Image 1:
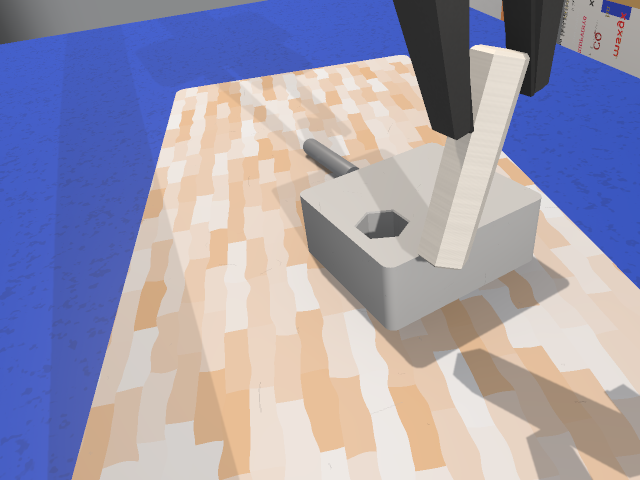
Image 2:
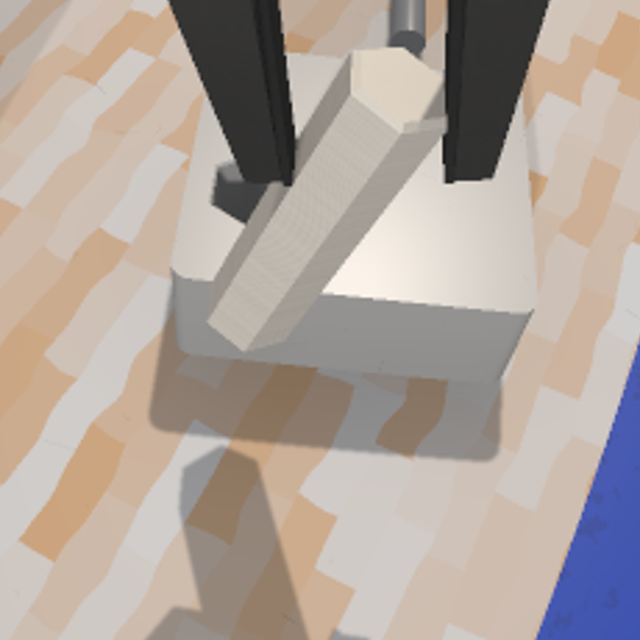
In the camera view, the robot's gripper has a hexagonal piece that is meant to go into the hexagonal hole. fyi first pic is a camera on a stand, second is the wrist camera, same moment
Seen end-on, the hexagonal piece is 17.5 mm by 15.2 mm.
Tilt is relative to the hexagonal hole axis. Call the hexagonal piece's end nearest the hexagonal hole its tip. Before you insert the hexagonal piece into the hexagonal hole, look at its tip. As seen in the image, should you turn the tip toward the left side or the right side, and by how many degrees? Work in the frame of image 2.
The right side, 18 degrees
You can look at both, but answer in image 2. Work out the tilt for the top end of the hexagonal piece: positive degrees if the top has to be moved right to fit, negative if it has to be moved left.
-18°
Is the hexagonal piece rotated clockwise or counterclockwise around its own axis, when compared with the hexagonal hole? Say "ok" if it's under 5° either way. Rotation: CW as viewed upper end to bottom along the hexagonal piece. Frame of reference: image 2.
ok
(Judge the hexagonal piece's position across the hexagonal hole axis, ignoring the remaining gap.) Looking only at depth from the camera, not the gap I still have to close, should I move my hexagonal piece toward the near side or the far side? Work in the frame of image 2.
Toward the far side.
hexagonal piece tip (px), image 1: (441, 259)
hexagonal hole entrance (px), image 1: (382, 223)
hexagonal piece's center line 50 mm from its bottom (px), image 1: (484, 109)
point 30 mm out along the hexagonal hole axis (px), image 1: (378, 152)
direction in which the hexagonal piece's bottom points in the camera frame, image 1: [-0.15, 0.89, 0.43]
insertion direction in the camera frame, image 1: [0.11, 0.81, 0.57]
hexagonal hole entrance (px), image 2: (256, 188)
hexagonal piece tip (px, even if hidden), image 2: (245, 314)
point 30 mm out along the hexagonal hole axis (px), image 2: (262, 87)
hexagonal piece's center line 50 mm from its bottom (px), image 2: (353, 155)
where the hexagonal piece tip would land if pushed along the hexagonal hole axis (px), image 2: (245, 320)
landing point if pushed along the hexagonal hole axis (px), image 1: (441, 264)
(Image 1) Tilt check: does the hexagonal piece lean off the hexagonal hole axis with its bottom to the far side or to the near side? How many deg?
near side, 11°
